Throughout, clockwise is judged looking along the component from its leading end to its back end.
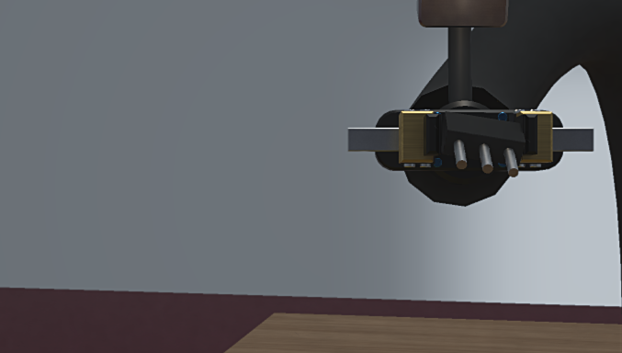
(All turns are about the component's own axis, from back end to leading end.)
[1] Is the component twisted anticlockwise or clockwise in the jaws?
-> clockwise
